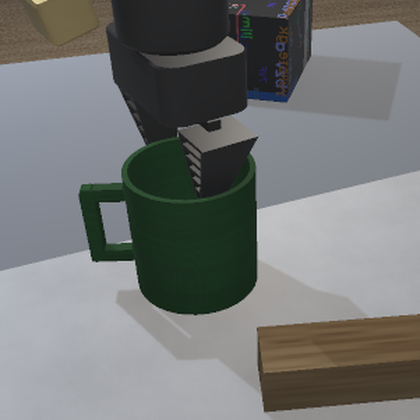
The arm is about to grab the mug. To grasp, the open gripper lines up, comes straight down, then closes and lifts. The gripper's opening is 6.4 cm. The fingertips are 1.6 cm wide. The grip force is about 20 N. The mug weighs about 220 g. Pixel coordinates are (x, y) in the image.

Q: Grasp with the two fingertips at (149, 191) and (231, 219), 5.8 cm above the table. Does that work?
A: No
